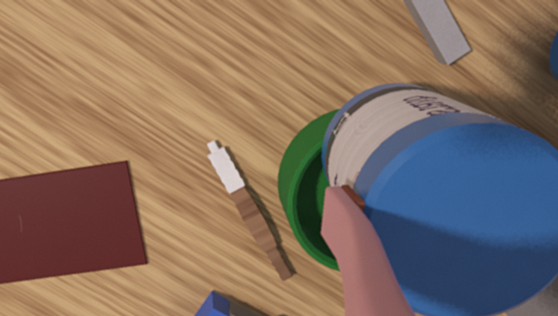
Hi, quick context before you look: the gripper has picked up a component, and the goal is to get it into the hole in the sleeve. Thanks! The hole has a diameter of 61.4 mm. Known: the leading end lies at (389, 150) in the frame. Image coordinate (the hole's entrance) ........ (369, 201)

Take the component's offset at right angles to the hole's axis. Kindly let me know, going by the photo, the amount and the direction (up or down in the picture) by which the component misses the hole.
Up, 23.5 mm

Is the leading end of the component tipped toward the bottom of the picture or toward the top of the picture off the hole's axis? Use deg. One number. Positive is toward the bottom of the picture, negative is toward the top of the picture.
+2

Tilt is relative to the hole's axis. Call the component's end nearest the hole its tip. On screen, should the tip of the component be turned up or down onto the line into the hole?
up

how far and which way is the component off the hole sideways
3.7 mm right

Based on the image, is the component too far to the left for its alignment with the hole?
No

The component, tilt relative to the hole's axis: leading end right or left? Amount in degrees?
6° right
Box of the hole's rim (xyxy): [297, 130, 443, 266]
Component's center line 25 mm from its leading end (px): (404, 165)
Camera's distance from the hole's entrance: 25.8 cm
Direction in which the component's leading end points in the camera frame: [0.13, -0.33, 0.94]
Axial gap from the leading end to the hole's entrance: 4.5 mm
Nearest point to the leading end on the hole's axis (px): (372, 205)
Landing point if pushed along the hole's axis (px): (385, 147)
